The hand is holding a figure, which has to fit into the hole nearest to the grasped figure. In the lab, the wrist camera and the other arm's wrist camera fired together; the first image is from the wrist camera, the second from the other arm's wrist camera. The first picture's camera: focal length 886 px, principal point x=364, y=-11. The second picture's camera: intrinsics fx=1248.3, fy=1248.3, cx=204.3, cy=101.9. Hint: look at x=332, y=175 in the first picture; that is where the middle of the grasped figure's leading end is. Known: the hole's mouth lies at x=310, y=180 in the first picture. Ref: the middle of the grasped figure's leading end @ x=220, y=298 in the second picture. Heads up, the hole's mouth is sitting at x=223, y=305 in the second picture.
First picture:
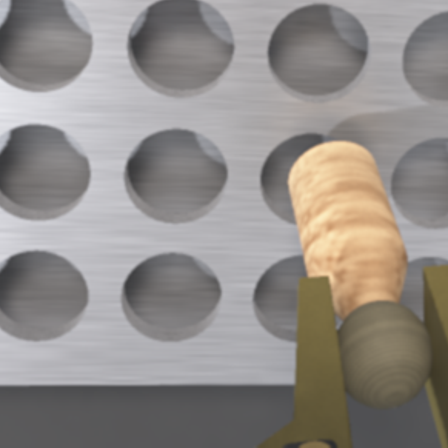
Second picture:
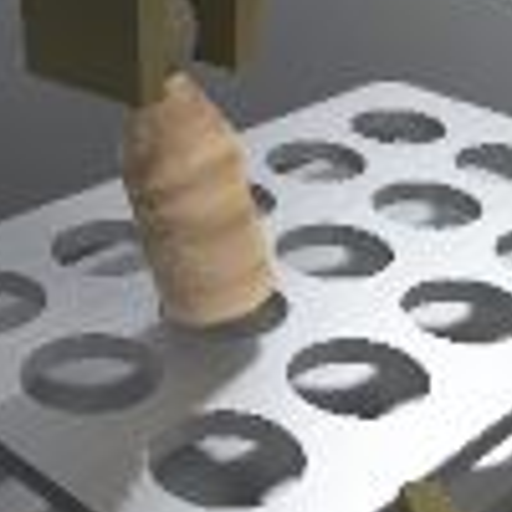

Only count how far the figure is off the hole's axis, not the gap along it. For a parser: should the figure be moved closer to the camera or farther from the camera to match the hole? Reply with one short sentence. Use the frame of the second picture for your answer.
It should be moved farther from the camera.
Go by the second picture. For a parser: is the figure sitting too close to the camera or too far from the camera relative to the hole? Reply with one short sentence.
It is too close to the camera.
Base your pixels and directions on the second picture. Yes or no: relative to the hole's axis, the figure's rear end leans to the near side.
No
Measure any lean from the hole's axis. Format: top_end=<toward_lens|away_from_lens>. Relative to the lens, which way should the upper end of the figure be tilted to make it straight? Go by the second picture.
top_end=toward_lens
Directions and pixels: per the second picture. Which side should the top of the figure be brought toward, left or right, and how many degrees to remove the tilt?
Right, 16.5°
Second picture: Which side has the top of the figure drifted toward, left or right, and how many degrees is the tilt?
Left, 16.5°
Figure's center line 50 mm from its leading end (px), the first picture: x=391, y=384
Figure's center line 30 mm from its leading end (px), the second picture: x=167, y=120
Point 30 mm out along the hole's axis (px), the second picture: x=228, y=134
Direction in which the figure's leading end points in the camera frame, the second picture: [0.27, 0.93, 0.25]
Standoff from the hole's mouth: 4 mm
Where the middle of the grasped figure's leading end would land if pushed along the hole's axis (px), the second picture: x=219, y=322
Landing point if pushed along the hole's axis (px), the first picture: x=331, y=166
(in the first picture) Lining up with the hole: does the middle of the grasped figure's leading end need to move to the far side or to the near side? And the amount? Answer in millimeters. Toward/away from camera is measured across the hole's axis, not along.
Far side, 2 mm
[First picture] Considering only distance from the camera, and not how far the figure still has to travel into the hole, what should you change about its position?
Move it farther from the camera
